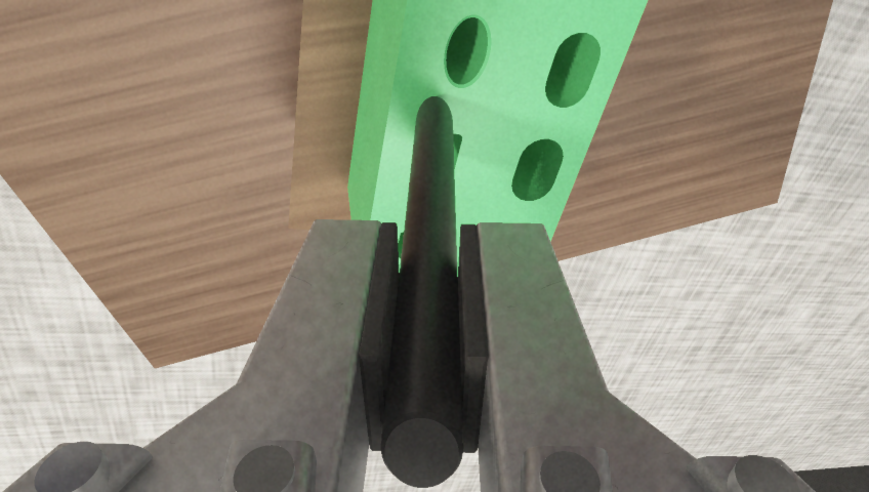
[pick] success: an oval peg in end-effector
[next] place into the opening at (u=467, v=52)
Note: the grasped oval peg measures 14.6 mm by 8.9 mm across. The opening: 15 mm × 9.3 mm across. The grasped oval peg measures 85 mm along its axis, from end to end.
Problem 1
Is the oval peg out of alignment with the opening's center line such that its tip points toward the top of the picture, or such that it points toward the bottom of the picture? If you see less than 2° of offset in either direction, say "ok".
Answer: ok
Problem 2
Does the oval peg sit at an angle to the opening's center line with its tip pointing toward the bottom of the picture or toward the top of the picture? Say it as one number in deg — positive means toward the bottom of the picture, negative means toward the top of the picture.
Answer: -1
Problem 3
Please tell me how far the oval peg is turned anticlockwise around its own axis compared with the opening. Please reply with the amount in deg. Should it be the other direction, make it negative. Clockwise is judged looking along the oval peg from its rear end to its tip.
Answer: 12
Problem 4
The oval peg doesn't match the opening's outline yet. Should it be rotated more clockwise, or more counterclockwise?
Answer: It should be rotated more clockwise.
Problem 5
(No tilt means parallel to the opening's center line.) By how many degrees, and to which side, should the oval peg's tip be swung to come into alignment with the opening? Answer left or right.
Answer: 12 degrees, left
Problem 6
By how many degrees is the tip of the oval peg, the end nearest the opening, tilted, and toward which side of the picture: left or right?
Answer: 12° to the right
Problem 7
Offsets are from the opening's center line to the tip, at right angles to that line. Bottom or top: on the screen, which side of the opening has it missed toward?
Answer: bottom
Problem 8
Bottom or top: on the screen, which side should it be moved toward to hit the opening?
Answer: top
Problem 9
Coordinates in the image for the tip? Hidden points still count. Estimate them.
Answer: (434, 125)
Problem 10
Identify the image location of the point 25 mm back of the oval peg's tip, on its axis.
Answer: (432, 177)
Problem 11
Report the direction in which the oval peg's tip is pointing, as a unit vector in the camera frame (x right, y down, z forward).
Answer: [0.02, -0.61, 0.80]
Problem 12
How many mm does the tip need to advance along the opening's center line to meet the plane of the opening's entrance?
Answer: 3 mm
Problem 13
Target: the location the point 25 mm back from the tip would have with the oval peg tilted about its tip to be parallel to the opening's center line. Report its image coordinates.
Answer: (457, 173)
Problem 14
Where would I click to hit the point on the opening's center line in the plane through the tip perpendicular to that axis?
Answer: (470, 56)
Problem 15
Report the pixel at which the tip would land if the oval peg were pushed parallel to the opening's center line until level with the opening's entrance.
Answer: (432, 120)
